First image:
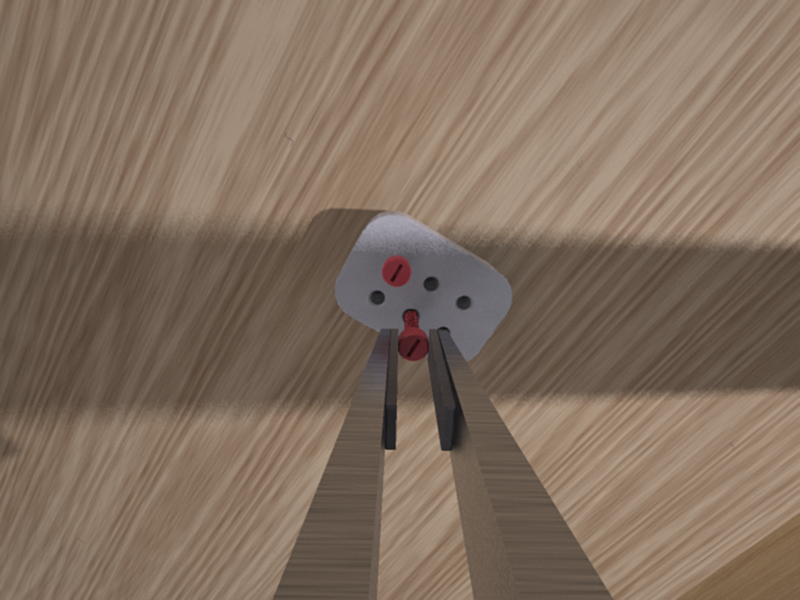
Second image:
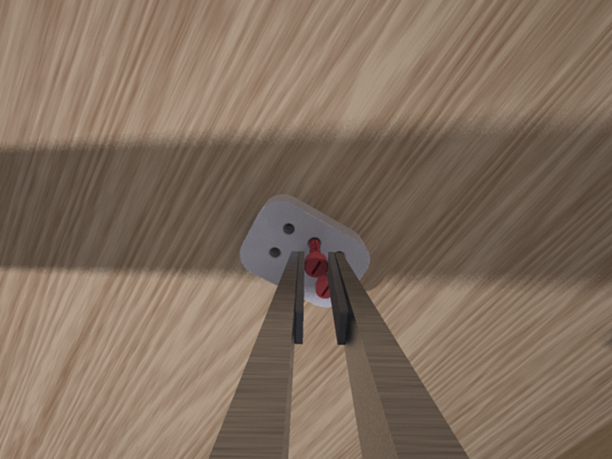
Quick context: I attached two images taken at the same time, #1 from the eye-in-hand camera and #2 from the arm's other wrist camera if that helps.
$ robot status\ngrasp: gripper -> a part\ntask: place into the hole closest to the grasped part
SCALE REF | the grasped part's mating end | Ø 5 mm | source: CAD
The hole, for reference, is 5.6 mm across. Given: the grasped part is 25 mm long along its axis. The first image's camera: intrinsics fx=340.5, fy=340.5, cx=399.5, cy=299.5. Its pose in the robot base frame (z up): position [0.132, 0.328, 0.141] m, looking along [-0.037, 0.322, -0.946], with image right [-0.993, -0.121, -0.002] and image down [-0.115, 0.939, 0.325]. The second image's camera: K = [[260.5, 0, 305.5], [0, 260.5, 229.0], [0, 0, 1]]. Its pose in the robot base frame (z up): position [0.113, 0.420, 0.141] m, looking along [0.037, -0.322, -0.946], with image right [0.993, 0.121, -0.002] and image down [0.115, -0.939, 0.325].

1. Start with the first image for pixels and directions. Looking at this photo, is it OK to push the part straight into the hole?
Yes. It's lined up and straight, so push it straight in.
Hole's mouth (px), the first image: (411, 316)
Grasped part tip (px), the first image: (411, 316)
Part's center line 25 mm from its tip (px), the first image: (413, 347)
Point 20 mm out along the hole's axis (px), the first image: (412, 340)
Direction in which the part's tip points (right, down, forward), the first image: [0.00, -0.32, 0.95]
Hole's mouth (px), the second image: (314, 243)
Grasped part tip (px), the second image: (314, 243)
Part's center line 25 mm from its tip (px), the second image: (316, 267)
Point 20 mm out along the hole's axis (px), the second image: (315, 261)
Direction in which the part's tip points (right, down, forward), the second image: [0.00, -0.32, 0.95]
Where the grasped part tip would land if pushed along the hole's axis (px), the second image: (314, 243)
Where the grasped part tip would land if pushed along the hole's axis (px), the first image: (411, 316)
